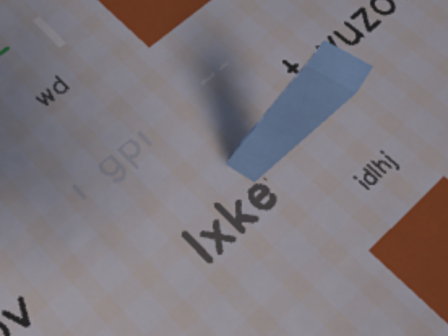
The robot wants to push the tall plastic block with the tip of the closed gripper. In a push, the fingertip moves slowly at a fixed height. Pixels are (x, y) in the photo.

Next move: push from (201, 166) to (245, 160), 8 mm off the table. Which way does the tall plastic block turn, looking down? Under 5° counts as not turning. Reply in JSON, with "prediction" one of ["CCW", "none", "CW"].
{"prediction": "CW"}
